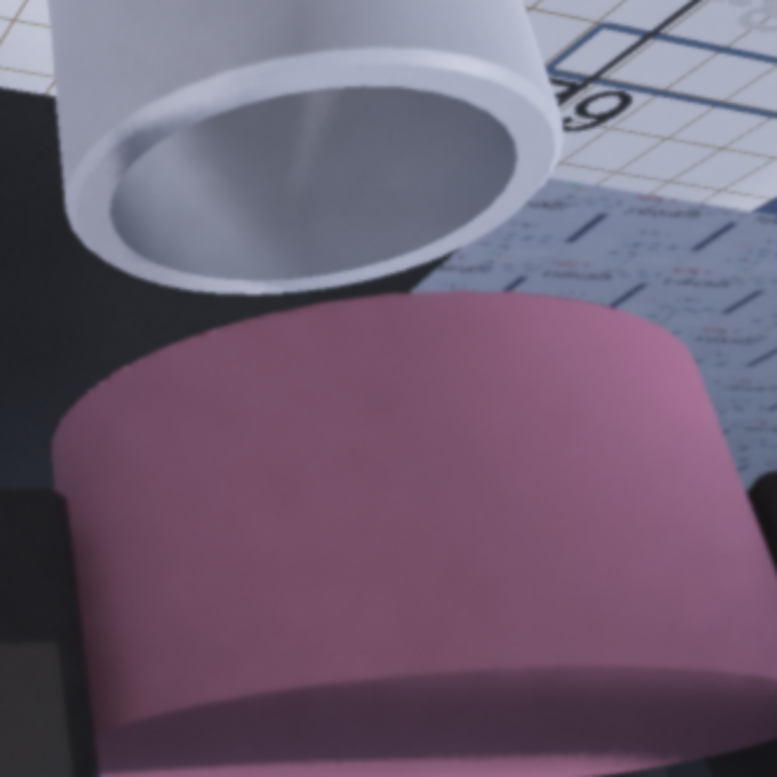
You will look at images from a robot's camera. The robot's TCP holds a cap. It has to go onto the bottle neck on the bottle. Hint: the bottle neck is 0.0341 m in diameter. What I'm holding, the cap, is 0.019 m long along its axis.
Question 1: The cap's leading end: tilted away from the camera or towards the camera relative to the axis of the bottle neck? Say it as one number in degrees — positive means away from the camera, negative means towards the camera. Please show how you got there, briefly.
If it were straight, the cap would be seen about 72° from end-on
It's seen about 70° from end-on
Its rear end leans 72 - 70 = 2° towards the camera, so its leading end points away from the camera
Final answer: 2
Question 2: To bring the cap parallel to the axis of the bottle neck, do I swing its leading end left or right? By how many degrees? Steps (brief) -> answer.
Leading end at (357, 430)
10 mm back along its center line: (391, 590)
If it were straight, that would be at (390, 591)
The difference has a component of 2.1 px right
At about 17.52 px/mm, that's 2.1 / 17.52 = 0.1 mm
Its rear end leans asin(0.1 / 10) = 1° that way, so its leading end points left
Final answer: 1° right
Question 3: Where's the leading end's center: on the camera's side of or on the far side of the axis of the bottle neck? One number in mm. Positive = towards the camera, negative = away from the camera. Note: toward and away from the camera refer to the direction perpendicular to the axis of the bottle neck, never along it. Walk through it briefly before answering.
Leading end at (357, 430), bottle neck at (307, 195)
Gap along the axis ≈ 17.2 mm
Pushed straight on, it lands at (309, 194)
Its miss has a component of 0.9 px towards the camera
Scale that way ≈ 6.55 px/mm
Offset = 0.9 / 6.55 = 0.1 mm
Final answer: 0.1
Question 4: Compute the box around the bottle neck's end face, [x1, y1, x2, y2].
[76, 64, 555, 293]
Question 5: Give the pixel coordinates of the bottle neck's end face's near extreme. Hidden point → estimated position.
(282, 74)
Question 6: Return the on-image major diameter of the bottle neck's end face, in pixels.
483
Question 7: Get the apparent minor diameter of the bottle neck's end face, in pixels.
217
